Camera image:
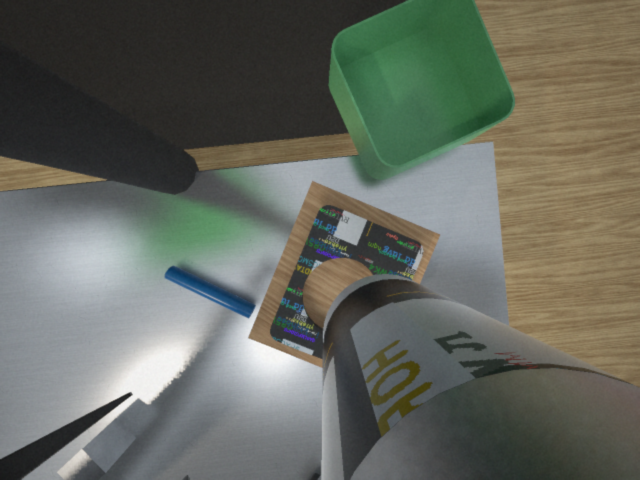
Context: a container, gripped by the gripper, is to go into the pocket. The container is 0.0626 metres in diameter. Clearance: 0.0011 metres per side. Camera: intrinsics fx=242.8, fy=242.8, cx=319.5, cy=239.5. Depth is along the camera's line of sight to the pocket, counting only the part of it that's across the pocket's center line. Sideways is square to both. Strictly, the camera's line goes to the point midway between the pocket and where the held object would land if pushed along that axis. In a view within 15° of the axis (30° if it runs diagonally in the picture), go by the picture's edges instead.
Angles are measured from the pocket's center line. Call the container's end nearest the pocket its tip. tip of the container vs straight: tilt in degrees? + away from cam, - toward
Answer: +2°
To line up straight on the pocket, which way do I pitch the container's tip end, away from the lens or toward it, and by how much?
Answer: Toward the lens, 2°
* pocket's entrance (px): (341, 297)
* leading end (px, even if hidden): (383, 334)
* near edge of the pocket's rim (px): (322, 263)
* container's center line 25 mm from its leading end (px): (398, 357)
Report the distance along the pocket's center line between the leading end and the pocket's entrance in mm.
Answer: Can't tell exactly at this size: probably 68 to 89 mm. A closer look would help.
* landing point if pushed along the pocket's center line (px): (358, 296)
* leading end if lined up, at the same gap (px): (357, 335)
